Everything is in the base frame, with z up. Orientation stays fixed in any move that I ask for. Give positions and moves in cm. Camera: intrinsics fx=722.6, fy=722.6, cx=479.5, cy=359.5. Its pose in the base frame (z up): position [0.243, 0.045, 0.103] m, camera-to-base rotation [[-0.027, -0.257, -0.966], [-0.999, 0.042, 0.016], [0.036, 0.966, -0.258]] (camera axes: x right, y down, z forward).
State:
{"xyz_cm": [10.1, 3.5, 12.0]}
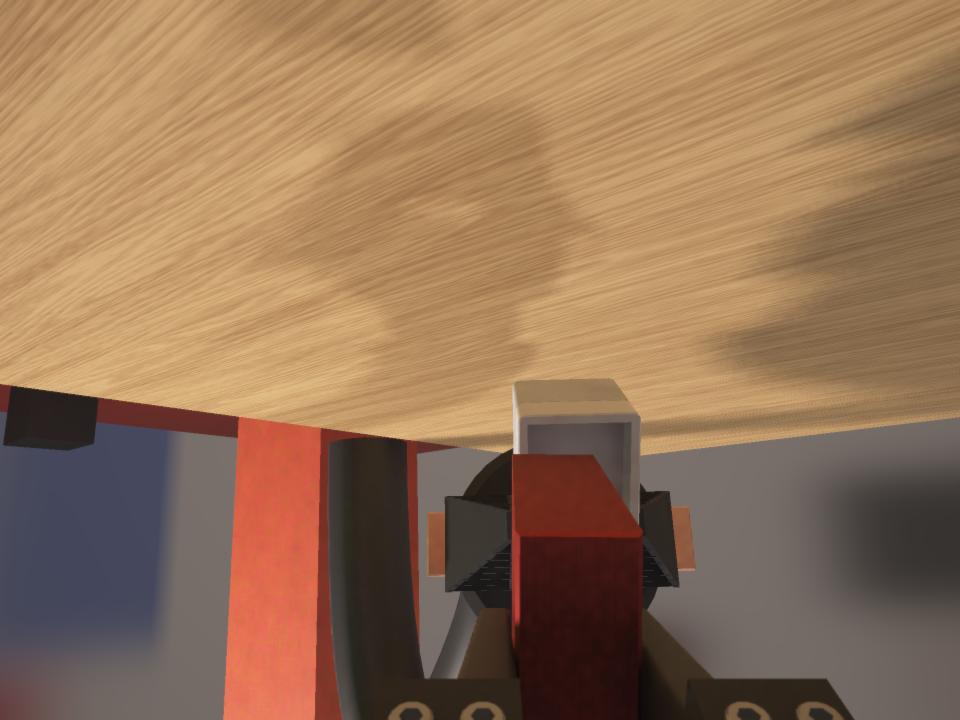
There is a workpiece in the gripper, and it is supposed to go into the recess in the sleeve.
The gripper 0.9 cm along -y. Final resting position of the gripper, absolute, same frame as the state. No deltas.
[10.1, 2.6, 12.0]
